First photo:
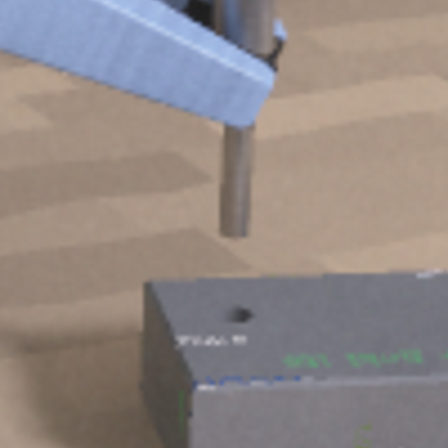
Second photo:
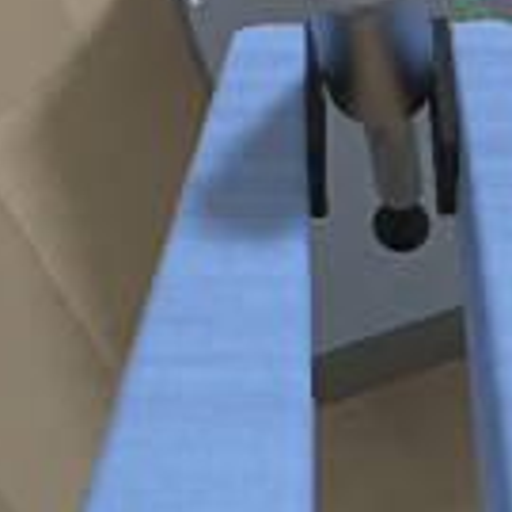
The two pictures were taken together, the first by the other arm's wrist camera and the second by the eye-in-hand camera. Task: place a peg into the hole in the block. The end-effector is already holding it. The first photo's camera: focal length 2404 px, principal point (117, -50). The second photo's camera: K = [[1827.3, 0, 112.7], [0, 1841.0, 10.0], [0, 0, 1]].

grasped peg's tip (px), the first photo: (233, 233)
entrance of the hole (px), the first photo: (232, 314)
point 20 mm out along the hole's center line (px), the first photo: (240, 176)
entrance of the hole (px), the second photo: (401, 224)
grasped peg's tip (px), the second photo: (400, 187)
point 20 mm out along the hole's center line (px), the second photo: (399, 149)
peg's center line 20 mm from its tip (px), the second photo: (385, 103)
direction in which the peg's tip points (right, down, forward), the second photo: [0.20, 0.42, 0.89]
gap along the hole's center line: 12 mm
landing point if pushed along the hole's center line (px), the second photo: (401, 229)
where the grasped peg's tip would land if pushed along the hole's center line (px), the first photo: (229, 314)

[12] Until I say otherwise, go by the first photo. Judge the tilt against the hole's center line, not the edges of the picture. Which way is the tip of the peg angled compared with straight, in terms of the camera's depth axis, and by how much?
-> Toward the camera, 2.9°

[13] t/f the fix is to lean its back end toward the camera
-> true
